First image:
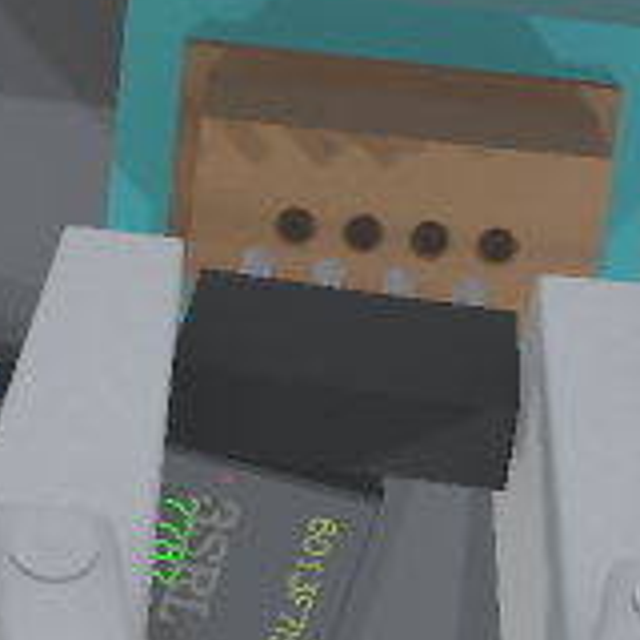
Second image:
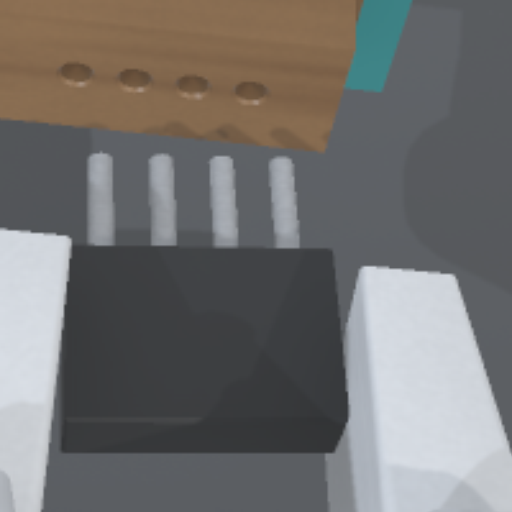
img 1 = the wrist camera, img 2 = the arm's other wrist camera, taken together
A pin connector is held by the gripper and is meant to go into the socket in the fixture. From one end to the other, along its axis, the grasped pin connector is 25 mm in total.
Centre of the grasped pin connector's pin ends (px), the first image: [363, 275]
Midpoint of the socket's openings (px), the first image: [396, 236]
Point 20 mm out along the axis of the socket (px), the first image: [411, 352]
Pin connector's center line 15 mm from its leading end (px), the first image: [349, 362]
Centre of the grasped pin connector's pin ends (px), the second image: [191, 161]
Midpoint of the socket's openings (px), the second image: [163, 84]
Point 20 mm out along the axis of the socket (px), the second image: [147, 287]
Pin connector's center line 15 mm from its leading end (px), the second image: [198, 322]
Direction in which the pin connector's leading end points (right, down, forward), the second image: [-0.06, -0.78, 0.62]
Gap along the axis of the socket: 8 mm
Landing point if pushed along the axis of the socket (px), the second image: [196, 87]
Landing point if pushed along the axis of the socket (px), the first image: [359, 233]
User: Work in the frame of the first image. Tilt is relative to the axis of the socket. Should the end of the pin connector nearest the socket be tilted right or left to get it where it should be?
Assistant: left
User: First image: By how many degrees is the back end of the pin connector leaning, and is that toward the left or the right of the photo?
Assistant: 5°, toward the left.
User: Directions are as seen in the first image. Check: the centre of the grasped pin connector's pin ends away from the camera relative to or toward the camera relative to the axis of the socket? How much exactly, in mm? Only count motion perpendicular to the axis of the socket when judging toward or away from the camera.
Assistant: 1 mm toward
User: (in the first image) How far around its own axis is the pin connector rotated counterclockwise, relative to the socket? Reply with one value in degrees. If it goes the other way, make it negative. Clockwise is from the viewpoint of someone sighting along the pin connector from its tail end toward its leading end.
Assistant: 0
